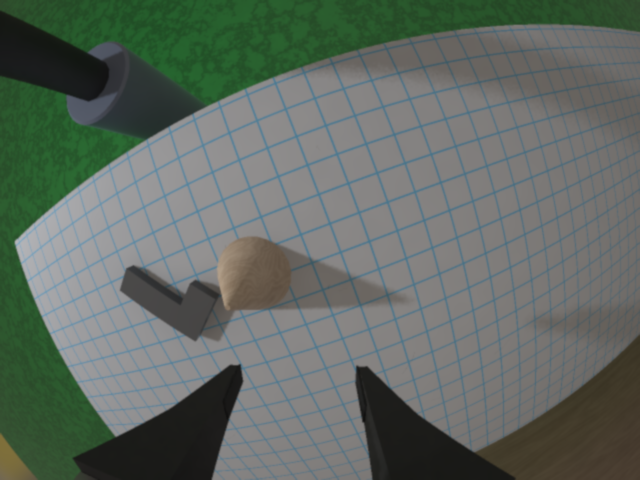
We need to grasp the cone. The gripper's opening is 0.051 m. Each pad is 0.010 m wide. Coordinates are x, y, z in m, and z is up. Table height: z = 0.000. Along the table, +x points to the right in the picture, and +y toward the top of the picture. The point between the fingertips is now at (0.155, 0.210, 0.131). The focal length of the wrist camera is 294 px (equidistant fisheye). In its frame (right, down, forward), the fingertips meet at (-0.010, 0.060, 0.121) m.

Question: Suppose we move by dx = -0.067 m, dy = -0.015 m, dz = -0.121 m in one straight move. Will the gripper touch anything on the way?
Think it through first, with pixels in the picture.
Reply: Path of the gripper's tip: (298, 375) to (231, 303)
Height above the table: 0.131 m to 0.010 m
After 0.123 m, a finger hits the cone at (265, 303).
Answer: Yes

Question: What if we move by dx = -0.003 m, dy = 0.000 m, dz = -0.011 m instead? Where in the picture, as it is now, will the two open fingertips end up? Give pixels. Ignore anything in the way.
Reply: (241, 359) and (346, 361)

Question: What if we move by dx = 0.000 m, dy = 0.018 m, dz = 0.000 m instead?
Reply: (237, 338) and (357, 339)

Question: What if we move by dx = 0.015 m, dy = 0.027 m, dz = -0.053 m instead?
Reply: (284, 282) and (371, 281)

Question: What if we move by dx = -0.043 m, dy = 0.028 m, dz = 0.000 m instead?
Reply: (149, 311) and (254, 318)

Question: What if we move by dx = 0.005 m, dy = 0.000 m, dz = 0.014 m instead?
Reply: (245, 392) and (370, 393)

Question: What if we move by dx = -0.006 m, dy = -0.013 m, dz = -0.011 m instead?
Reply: (238, 381) and (339, 383)

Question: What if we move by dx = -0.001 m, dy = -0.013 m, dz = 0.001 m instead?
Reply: (242, 395) and (351, 397)

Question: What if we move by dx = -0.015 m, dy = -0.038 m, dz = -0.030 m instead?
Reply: (237, 393) and (321, 397)
